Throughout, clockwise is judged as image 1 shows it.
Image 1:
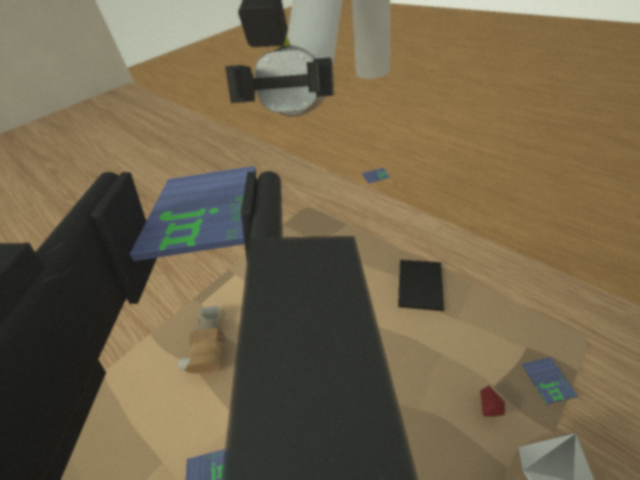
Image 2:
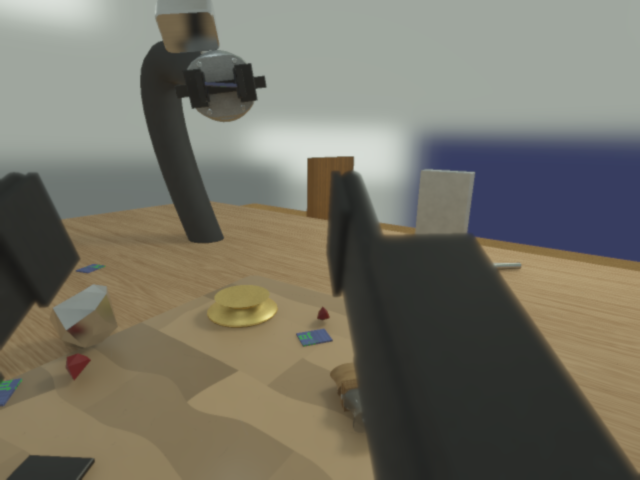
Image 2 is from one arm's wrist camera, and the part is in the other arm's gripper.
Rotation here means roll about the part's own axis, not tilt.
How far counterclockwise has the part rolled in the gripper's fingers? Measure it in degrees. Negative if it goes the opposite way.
9
